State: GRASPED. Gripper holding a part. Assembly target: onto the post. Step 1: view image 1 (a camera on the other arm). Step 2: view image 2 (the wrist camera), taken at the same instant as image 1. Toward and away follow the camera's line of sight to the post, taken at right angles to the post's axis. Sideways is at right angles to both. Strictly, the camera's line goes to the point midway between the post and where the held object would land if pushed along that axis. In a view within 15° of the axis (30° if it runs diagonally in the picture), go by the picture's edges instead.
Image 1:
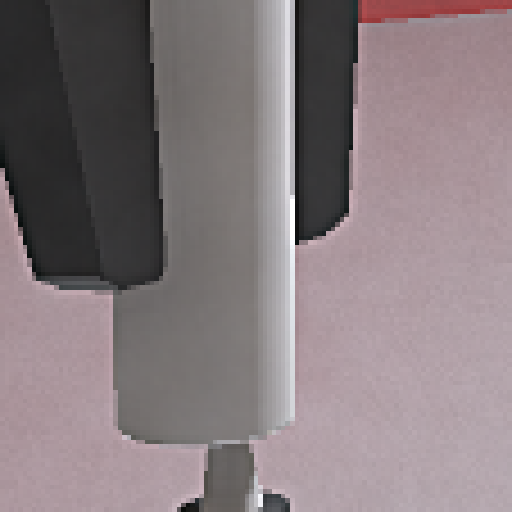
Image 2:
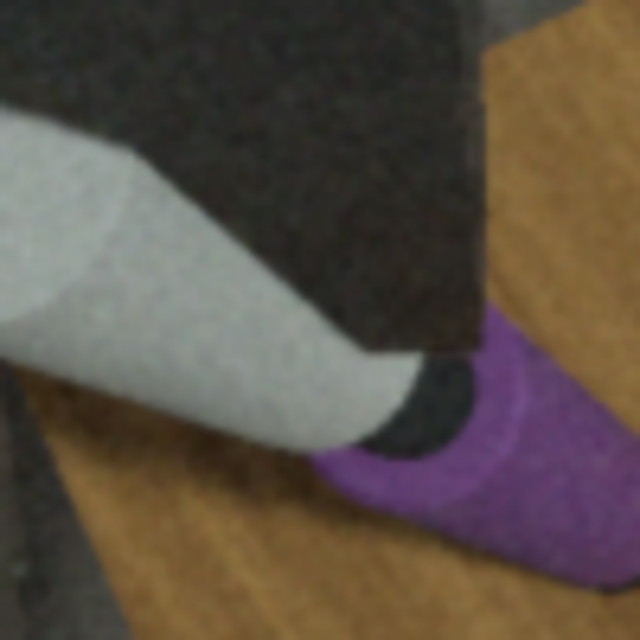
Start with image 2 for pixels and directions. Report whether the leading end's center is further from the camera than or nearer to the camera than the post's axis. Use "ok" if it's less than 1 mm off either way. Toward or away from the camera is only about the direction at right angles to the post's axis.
Further
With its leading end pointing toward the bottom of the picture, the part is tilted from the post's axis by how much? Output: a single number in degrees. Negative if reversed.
-1
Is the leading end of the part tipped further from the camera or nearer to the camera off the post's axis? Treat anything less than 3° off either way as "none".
none
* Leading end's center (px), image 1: (205, 423)
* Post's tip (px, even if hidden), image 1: (228, 430)
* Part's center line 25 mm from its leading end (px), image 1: (201, 89)
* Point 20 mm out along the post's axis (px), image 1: (212, 165)
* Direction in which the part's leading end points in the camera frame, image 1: [-0.01, 1.00, 0.09]
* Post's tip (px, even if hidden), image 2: (340, 350)
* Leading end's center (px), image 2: (308, 336)
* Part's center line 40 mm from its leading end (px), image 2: (34, 191)
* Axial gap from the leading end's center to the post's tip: 0.9 mm
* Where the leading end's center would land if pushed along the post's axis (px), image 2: (313, 338)
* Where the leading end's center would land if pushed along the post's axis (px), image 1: (206, 435)
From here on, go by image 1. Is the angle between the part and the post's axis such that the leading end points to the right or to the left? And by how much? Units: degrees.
Left, 3°
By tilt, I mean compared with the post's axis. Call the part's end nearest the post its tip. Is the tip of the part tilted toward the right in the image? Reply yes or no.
no
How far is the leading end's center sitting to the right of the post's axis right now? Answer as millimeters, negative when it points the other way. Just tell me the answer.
-1.6
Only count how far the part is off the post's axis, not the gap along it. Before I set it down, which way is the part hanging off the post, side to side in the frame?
Left
